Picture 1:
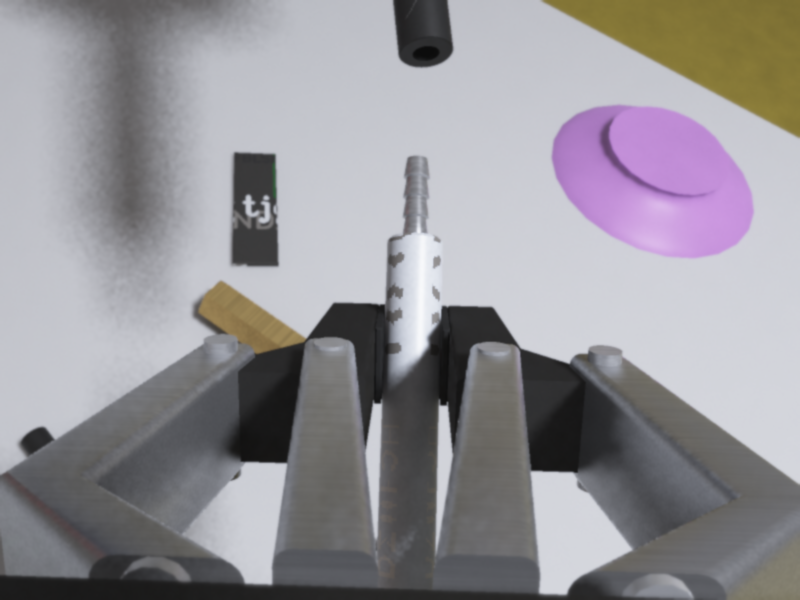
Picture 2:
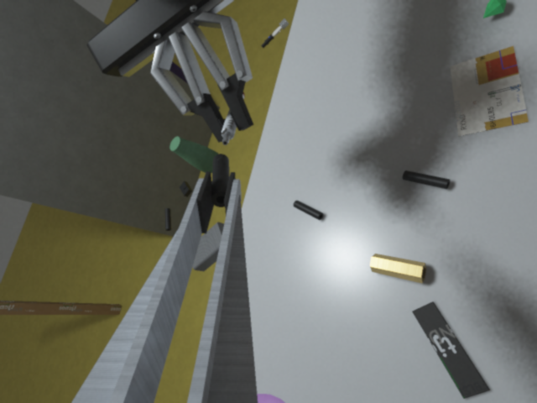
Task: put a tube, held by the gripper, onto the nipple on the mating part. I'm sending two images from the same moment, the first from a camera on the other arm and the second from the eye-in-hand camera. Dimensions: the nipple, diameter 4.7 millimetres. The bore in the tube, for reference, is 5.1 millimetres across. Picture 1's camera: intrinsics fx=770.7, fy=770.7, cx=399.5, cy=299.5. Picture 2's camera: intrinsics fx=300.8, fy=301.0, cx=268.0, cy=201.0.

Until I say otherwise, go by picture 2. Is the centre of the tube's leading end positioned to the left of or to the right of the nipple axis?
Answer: right
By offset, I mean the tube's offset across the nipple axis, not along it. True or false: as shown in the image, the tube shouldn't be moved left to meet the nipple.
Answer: False
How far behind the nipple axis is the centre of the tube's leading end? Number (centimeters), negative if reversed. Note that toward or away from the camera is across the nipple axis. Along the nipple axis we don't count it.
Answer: 0.20
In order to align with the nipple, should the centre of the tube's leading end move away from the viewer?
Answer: no
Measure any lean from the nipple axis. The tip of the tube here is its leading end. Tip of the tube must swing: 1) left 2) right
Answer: 2
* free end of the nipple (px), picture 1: (417, 159)
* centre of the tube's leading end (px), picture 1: (426, 53)
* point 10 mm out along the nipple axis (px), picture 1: (418, 105)
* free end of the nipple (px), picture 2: (225, 143)
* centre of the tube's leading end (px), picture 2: (221, 160)
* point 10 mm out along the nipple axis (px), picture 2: (223, 149)
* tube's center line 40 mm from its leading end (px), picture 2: (221, 197)
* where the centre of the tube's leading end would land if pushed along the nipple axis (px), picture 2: (225, 145)
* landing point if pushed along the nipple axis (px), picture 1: (423, 162)
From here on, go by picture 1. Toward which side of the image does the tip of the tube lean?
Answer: Right
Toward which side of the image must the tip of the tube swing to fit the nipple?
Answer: Left
